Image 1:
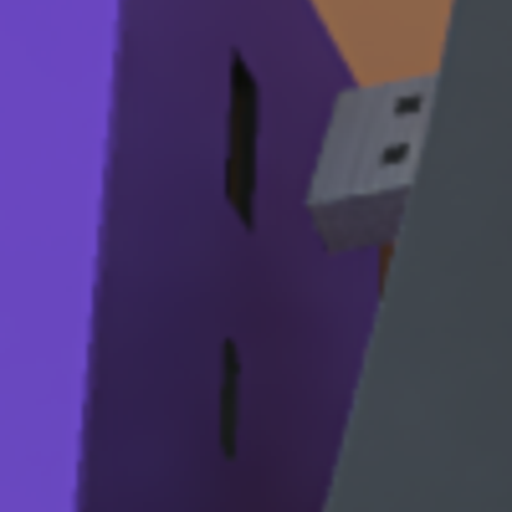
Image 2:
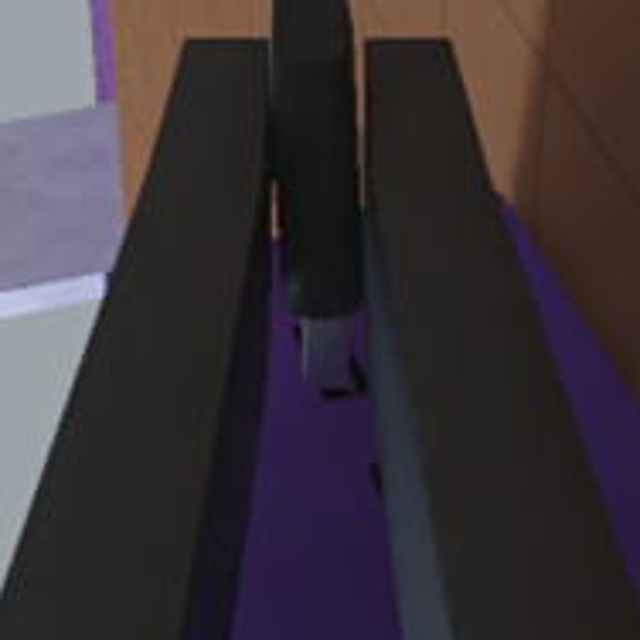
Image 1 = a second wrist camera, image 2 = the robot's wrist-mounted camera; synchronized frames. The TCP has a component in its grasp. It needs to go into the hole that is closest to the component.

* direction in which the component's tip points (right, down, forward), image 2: [0.04, 0.81, 0.59]
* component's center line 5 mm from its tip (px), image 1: (403, 158)

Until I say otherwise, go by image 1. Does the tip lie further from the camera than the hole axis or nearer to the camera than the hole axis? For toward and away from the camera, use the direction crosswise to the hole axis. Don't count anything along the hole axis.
nearer

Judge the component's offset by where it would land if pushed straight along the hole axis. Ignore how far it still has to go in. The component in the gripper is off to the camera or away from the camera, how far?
To the camera, 5 mm.
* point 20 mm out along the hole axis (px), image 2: (329, 211)
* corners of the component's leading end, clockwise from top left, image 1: (336, 90), (359, 142), (327, 256), (302, 203)
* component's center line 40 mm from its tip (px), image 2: (310, 37)
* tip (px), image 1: (332, 171)
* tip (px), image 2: (328, 346)
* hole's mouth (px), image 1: (242, 139)
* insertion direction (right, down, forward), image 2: [0.01, 0.85, 0.53]

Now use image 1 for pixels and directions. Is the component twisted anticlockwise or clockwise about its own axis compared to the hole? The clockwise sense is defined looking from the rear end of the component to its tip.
clockwise

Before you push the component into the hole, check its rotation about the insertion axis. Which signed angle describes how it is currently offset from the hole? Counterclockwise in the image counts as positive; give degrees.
-17°
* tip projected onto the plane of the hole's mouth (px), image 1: (227, 193)
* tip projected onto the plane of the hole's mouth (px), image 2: (328, 398)
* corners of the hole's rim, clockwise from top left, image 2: (290, 325), (335, 316), (372, 392), (325, 402)

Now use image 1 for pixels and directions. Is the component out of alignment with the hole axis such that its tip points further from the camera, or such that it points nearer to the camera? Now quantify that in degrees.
further, 4°

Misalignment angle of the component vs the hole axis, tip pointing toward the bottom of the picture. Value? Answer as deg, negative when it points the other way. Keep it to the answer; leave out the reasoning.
-1
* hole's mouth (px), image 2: (330, 358)

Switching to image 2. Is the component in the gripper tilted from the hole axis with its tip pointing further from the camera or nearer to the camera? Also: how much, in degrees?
further, 4°

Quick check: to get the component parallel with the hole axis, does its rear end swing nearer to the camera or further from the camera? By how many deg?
further, 4°
